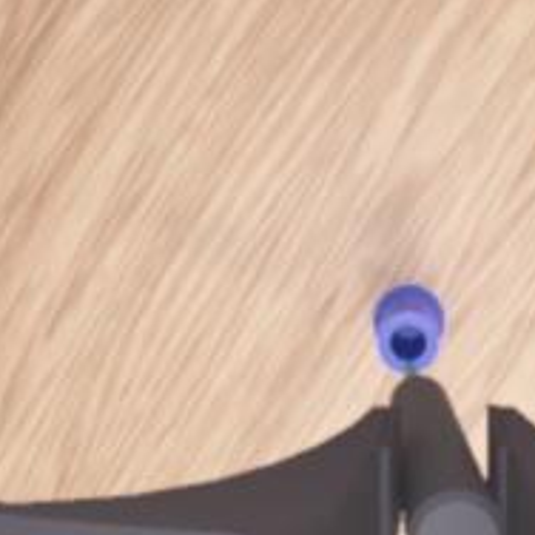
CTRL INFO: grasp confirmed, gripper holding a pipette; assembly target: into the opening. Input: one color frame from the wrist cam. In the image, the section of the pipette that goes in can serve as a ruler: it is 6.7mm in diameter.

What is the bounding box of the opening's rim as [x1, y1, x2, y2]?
[389, 324, 427, 361]
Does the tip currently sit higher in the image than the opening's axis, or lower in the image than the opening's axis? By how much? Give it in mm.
1.4 mm lower
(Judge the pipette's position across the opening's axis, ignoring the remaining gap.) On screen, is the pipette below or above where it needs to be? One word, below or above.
below
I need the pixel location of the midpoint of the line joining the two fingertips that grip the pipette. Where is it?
[443, 462]
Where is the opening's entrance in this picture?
[408, 343]
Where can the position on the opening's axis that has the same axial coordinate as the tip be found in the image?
[407, 356]
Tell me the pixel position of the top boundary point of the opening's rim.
[408, 324]
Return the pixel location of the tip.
[408, 362]
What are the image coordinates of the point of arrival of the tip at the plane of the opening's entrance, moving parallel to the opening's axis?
[408, 348]
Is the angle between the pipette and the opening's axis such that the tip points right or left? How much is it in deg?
3 degrees left
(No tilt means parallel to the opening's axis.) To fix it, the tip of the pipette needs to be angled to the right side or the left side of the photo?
It needs to be angled to the right side.
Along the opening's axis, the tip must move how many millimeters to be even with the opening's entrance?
Unclear from nearly end-on: roughly 4 to 29 mm. A side view would help.
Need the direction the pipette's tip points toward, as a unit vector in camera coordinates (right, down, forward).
[-0.08, 0.00, 1.00]
